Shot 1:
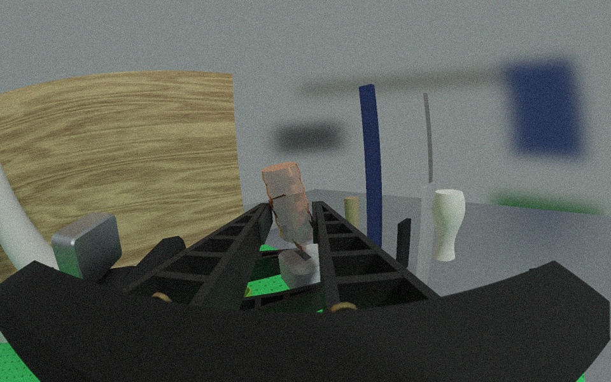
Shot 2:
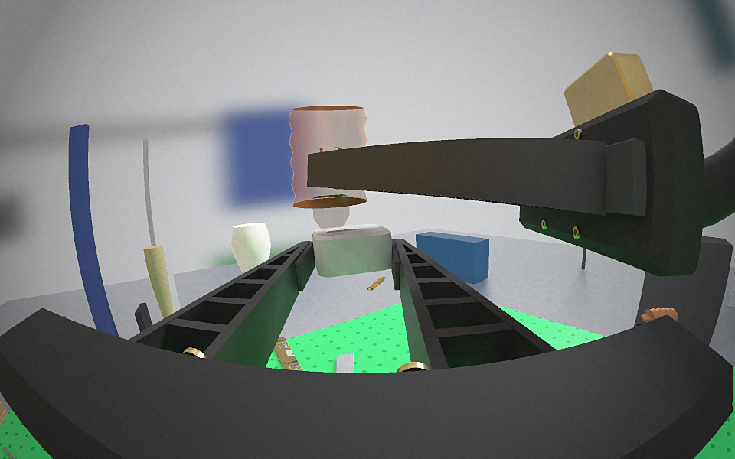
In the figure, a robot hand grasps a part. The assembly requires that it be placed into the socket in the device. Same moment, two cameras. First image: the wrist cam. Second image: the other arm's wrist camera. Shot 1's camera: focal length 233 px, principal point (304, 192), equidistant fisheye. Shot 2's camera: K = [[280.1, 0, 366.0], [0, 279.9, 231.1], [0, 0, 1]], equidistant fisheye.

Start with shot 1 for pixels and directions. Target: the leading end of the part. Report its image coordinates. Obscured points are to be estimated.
(301, 248)
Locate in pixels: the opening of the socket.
(303, 254)
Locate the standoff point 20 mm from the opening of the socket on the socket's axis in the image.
(300, 225)
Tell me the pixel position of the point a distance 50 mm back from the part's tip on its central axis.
(280, 175)
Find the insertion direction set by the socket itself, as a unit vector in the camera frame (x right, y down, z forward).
[0.08, 0.98, 0.18]
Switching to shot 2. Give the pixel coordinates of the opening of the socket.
(343, 230)
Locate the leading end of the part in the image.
(331, 227)
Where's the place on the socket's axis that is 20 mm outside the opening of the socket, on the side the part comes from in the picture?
(340, 188)
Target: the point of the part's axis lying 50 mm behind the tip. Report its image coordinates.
(328, 120)
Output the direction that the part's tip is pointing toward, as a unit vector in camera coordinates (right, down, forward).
[0.01, 0.95, 0.32]
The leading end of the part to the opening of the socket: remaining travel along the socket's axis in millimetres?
2 mm
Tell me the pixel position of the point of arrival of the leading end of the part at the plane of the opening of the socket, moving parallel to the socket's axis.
(331, 231)
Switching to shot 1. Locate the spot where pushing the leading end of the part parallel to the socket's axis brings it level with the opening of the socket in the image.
(301, 251)
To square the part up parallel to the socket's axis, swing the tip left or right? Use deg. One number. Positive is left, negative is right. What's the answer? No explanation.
10
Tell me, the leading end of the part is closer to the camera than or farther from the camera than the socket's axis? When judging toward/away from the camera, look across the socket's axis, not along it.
Farther
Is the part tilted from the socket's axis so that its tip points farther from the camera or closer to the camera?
Farther
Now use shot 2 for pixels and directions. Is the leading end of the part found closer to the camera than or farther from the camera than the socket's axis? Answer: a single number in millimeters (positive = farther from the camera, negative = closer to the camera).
1
